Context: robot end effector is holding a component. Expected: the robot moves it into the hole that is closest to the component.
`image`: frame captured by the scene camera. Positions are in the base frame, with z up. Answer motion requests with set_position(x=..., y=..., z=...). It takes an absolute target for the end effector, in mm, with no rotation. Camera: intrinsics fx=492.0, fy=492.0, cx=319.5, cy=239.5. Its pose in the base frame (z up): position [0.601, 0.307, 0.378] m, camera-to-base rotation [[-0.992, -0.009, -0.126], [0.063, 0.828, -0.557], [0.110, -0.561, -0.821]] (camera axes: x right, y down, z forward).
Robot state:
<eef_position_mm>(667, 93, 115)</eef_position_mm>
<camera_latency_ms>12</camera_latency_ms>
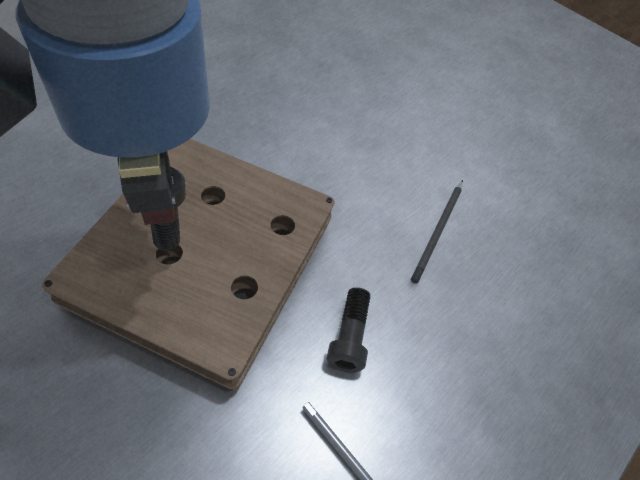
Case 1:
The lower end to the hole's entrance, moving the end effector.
set_position(x=670, y=87, z=88)

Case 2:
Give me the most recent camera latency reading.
12 ms
